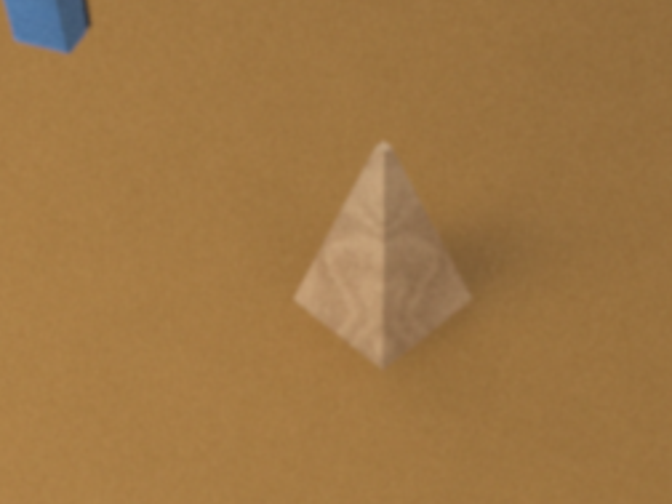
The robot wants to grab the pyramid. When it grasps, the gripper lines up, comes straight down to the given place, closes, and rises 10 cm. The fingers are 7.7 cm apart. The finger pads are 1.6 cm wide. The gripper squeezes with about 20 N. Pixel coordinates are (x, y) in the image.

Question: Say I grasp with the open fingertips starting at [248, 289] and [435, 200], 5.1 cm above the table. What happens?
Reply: It's held firmly, and lifts cleanly.
